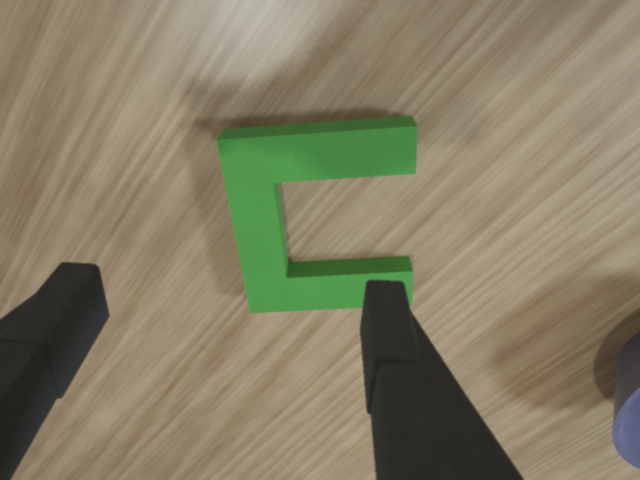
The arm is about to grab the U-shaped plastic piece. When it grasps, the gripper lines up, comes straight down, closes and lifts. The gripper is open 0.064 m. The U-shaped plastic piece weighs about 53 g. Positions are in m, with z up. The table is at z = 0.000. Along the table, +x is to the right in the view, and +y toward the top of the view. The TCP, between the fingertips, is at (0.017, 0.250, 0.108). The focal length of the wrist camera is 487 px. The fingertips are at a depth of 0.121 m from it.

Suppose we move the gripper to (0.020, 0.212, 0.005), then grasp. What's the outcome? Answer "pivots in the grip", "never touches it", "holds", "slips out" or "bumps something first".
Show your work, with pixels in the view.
Open fingertips: (216, 221) and (352, 229)
Their height above the table: 0.005 m
Way in: clear.
The fingers overlap it by 0.008 m from their tips.
Width at the pads: 0.021 m
Once gripped, the pads press on it head-on.
Weight: about 53 g
Center of mass: (308, 224), 0.024 m horizontally from the middle of where it's gripped
The pads can hold that.
Answer: holds

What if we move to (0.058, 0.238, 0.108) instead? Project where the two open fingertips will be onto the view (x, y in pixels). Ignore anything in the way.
(273, 328) and (517, 341)

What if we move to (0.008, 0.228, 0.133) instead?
(45, 437) and (325, 451)

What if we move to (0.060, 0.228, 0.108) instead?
(282, 356) and (516, 368)

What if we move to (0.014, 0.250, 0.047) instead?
(162, 186) and (343, 197)
